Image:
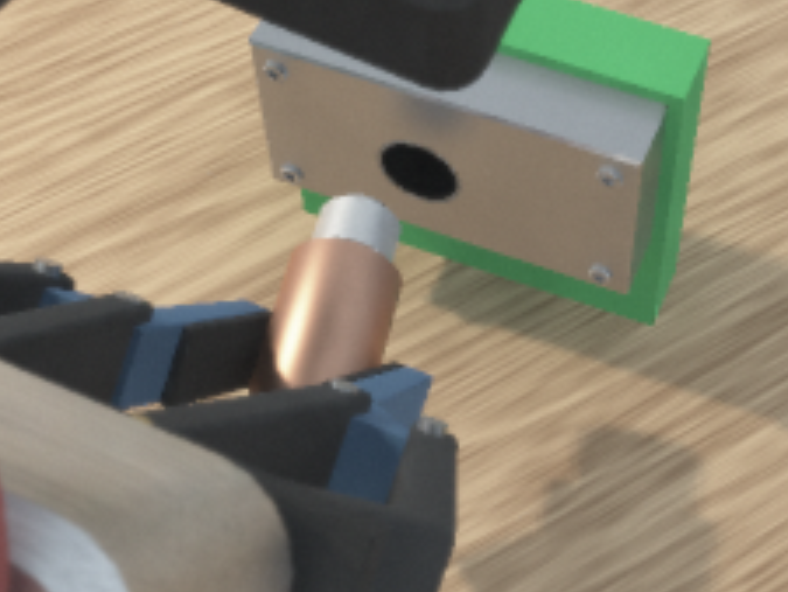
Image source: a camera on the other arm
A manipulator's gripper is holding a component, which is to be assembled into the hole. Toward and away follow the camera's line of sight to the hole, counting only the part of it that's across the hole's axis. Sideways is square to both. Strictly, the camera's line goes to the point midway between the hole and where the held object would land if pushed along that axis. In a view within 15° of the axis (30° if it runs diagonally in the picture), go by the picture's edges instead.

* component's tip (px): [363, 212]
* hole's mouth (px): [418, 172]
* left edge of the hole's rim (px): [382, 152]
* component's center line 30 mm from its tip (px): [324, 344]
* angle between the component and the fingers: 52°
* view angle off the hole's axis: 56°
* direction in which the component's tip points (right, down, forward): [0.16, -0.82, 0.55]
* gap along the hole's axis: 14 mm
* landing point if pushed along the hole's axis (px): [393, 159]

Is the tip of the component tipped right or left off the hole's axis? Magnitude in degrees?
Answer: left, 11°

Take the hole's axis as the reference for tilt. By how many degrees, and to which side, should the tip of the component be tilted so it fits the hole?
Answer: 11° to the right
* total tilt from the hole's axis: 11°
